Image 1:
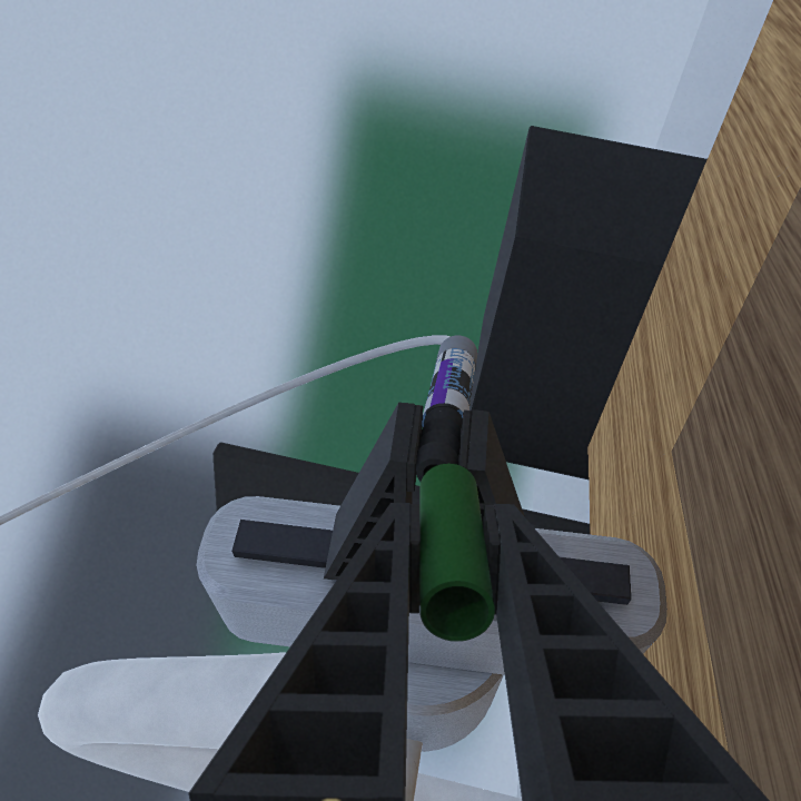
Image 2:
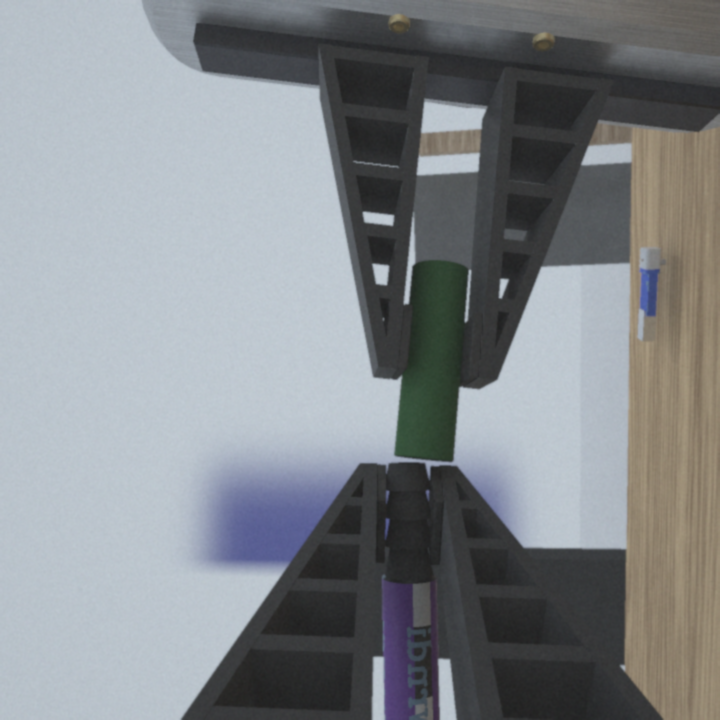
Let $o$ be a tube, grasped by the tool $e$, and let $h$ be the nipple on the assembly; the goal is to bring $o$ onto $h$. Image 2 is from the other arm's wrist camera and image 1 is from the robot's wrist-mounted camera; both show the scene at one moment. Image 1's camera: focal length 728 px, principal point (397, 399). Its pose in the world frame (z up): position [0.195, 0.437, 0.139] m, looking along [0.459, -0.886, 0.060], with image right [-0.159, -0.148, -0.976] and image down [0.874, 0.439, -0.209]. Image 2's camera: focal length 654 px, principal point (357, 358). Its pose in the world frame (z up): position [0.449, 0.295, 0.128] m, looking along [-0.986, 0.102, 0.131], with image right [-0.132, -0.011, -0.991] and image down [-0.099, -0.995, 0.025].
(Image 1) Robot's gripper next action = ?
Swing the tube's rear end 6° left and 5° away from the camera, pivoting on its leading end. Move the tube 3.9 mm left and 2.7 mm towards the camera. Then guide it straight on.
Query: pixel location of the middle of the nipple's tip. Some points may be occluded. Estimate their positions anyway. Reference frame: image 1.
(434, 474)
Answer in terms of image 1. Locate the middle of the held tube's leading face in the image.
(448, 488)
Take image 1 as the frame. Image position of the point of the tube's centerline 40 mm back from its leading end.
(455, 590)
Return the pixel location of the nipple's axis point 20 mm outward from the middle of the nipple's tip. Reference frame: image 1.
(425, 522)
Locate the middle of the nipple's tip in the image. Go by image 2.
(406, 463)
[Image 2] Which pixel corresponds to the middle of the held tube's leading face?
(423, 459)
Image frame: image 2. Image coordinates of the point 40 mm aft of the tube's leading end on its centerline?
(438, 294)
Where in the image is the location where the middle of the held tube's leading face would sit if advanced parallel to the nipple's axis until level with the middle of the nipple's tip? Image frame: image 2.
(423, 463)
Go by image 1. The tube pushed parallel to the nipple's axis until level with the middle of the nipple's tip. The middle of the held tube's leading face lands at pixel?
(448, 486)
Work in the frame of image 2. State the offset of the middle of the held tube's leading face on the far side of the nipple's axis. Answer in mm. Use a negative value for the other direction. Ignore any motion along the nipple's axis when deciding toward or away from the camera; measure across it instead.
-2.7
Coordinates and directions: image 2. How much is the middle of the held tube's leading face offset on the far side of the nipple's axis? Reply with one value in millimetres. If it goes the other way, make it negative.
-2.7
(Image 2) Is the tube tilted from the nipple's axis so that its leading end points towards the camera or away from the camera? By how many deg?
towards, 5°
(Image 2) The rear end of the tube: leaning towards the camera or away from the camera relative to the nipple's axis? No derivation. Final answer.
away
